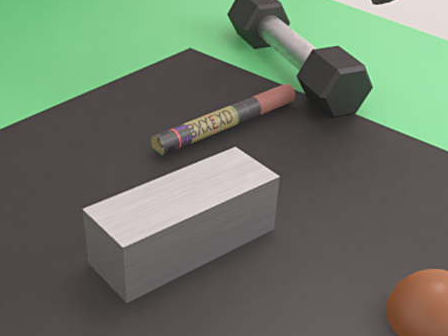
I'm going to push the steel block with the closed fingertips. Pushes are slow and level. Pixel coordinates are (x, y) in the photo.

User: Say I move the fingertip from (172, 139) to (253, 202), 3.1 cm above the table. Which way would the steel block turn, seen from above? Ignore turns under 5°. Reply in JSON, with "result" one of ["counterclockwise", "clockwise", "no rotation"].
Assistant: {"result": "clockwise"}
